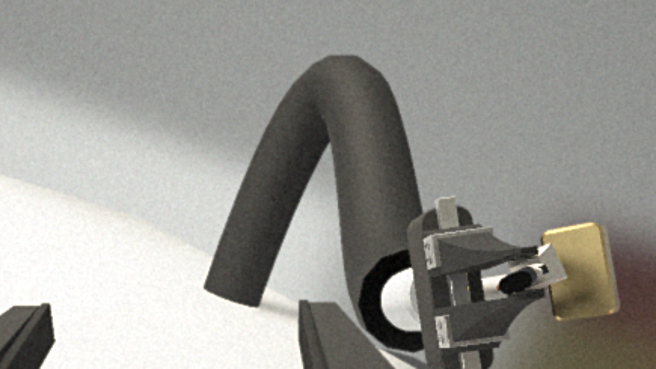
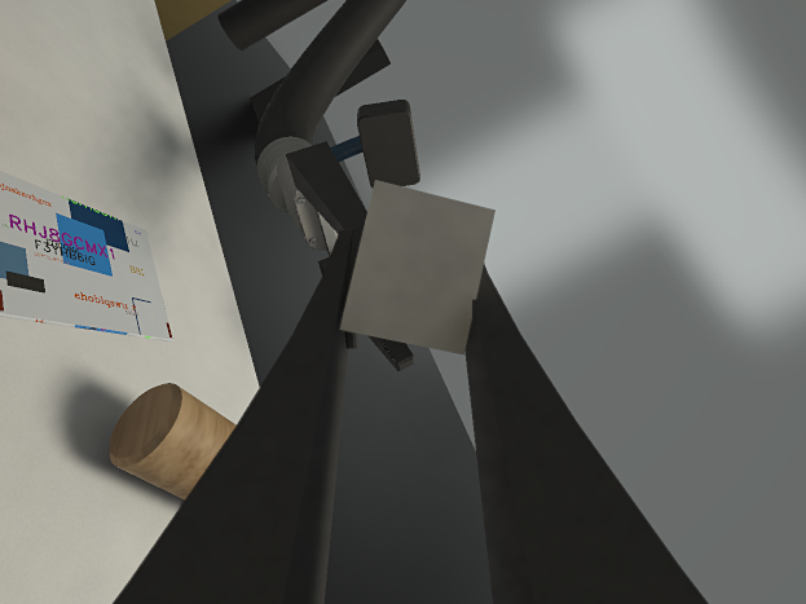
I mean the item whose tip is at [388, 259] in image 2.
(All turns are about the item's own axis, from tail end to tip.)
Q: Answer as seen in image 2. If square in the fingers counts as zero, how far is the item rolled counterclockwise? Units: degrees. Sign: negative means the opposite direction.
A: -14
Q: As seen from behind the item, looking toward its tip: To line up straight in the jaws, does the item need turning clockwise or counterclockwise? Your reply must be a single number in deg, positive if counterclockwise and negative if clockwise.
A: +14
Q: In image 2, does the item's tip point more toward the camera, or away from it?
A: Away
